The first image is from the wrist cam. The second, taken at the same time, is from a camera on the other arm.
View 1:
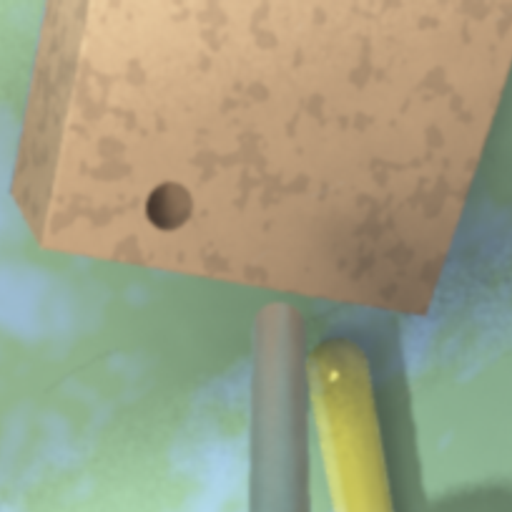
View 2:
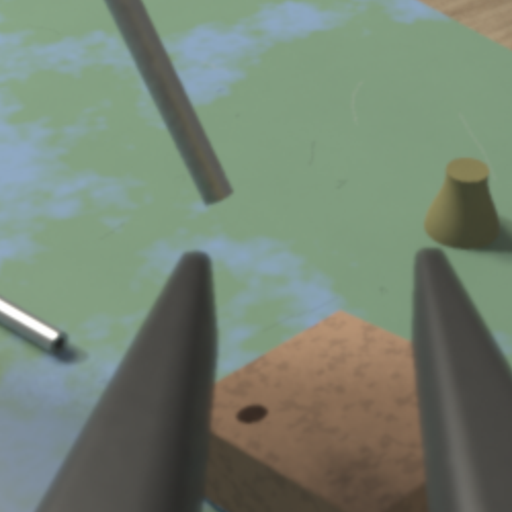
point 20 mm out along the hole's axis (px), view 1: [208, 259]
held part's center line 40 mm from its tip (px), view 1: [279, 504]
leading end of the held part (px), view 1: [279, 327]
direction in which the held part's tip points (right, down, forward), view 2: [0.39, 0.84, 0.38]
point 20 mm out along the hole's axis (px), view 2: [236, 335]
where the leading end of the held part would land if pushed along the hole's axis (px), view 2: [260, 406]
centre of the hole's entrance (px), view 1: [169, 206]
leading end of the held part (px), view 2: [219, 197]

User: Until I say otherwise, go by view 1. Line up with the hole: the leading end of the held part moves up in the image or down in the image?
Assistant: down
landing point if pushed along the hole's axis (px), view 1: [169, 184]
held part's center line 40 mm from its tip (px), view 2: [124, 4]
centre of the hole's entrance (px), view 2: [252, 414]

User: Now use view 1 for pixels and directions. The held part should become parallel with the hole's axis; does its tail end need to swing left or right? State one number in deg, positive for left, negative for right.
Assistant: -18
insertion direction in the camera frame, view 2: [0.12, 0.83, 0.54]

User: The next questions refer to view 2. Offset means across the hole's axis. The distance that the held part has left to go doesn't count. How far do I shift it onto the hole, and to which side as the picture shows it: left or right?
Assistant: 2.2 mm to the left

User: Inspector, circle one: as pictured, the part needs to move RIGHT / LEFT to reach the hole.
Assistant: Left
